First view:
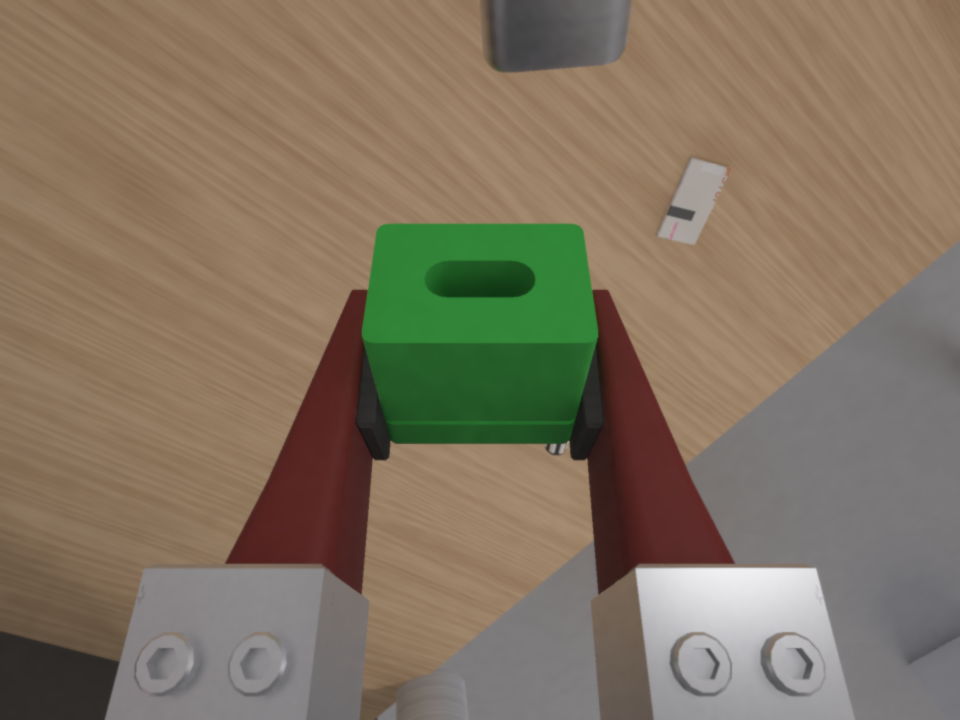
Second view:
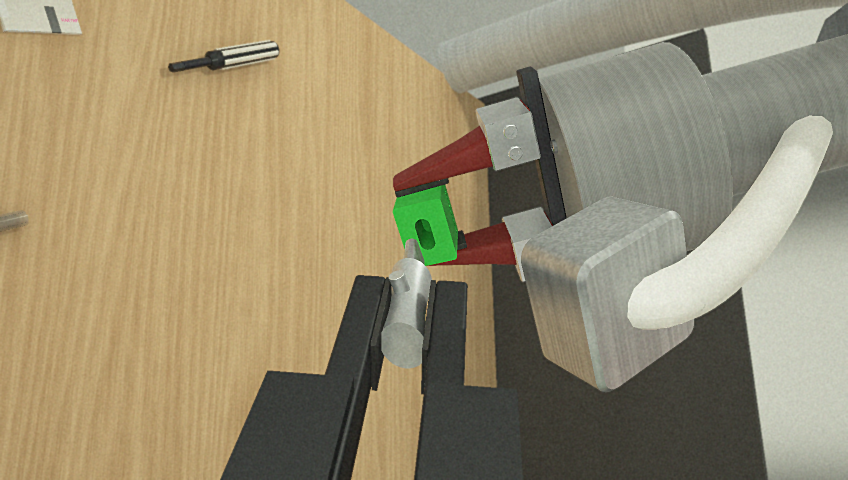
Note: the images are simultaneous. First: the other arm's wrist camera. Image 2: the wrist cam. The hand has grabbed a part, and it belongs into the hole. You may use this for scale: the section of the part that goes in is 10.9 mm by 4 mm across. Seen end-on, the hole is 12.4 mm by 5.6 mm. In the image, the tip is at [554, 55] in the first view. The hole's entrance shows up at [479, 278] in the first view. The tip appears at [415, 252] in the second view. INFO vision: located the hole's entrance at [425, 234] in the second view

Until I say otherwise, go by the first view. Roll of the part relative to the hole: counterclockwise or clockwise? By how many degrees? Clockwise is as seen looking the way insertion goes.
Counterclockwise, 1°
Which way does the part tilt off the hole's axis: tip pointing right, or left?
Right
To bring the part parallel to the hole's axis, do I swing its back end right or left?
Right
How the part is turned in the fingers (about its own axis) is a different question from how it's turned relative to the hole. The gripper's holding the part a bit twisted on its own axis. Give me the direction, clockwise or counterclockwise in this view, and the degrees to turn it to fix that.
Clockwise, 19°
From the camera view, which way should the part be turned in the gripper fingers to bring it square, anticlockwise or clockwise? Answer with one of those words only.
clockwise
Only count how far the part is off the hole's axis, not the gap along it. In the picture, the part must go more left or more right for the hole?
More left
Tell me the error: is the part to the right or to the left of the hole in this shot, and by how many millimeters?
To the right, 6 millimeters
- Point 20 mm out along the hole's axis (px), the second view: [421, 260]
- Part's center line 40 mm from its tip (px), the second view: [405, 330]
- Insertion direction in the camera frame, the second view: [0.07, -0.43, 0.90]
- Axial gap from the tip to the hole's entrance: 25 mm
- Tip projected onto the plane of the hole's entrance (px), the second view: [421, 220]
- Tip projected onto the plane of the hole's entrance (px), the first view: [531, 279]
